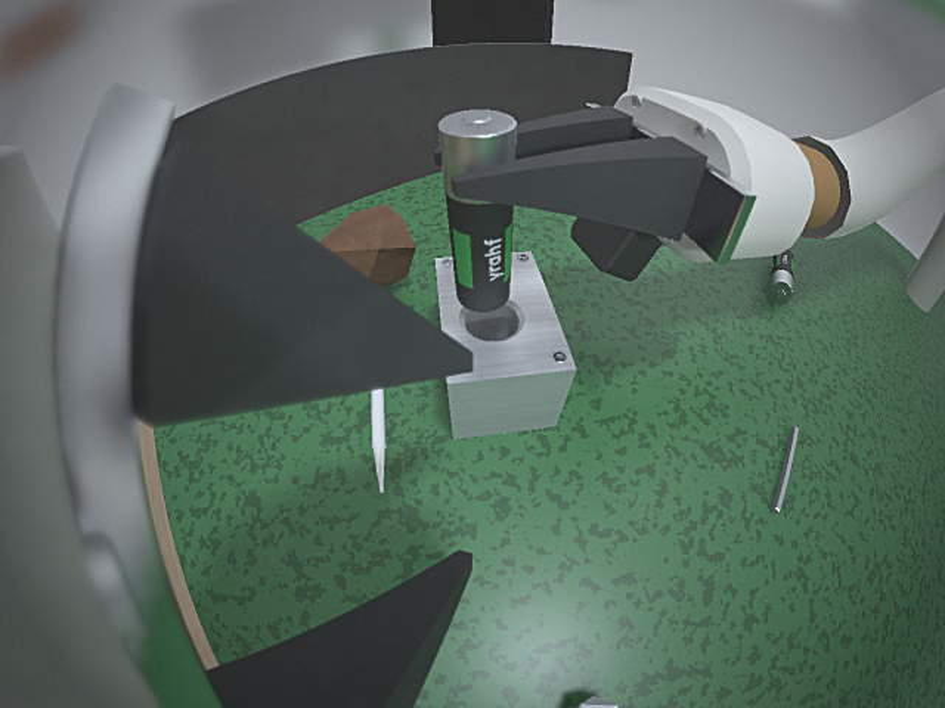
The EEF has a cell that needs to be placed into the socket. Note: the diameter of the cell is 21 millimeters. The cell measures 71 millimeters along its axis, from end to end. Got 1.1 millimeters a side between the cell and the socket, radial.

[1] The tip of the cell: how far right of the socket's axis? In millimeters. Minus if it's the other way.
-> -4
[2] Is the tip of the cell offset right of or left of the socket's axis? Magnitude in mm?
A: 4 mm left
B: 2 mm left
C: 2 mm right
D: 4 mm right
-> A
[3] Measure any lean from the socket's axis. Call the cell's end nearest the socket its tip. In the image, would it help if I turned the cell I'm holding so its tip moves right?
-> No
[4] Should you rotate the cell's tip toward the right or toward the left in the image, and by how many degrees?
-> Toward the left, 2°
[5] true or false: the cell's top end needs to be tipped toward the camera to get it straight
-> false
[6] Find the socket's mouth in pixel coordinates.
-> [491, 317]
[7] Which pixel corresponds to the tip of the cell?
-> [483, 292]
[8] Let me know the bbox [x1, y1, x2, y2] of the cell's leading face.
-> [456, 273, 509, 313]
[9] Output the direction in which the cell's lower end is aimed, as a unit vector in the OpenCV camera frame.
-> [0.04, 0.55, 0.84]
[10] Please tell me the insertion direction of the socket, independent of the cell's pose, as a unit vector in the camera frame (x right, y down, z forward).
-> [0.01, 0.63, 0.78]
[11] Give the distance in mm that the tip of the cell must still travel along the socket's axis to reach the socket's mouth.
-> 12 mm
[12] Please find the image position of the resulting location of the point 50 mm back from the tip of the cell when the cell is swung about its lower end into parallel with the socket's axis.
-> [485, 174]
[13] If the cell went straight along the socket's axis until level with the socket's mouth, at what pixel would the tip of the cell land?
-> [482, 314]
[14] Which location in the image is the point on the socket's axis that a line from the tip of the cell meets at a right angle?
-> [492, 295]
